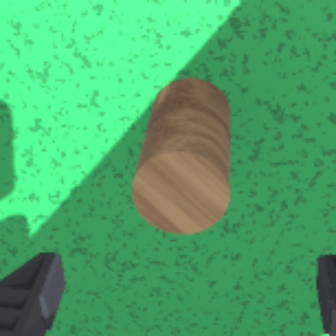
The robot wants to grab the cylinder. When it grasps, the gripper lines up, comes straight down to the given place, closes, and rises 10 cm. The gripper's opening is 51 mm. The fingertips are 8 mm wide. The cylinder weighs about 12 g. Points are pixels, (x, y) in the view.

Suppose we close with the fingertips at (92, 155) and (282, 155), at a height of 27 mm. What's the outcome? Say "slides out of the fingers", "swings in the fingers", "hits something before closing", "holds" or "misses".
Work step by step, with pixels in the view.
Way in: clear.
The fingers overlap it by 20 mm from their tips.
Width at the pads: 23 mm
Once gripped, the pads press on it head-on.
Weight: about 12 g
Center of mass: (186, 149), 0 mm horizontally from the middle of where it's gripped
The pads can hold that.
Answer: holds
